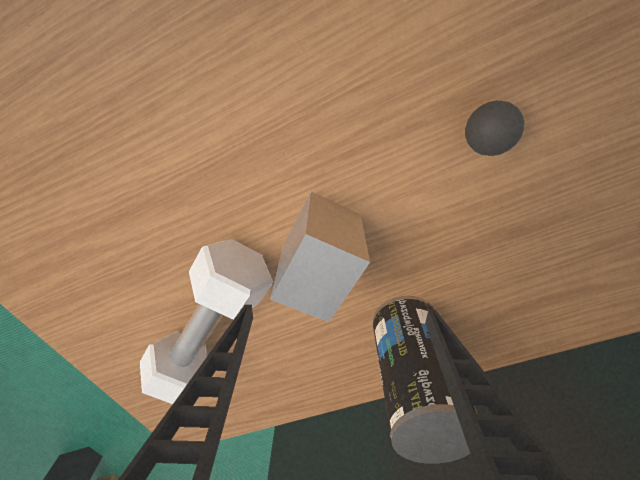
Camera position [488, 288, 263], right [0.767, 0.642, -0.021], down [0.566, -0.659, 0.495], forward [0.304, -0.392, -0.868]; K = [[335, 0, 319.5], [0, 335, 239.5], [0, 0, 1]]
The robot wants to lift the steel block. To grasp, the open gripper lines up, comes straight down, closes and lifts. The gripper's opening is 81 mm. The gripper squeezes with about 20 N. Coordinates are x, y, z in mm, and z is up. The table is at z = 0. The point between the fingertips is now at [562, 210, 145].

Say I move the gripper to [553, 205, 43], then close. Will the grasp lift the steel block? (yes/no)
no

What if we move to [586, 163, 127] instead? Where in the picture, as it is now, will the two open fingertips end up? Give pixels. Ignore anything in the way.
[246, 357] and [385, 361]

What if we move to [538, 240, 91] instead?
[266, 192] and [414, 195]
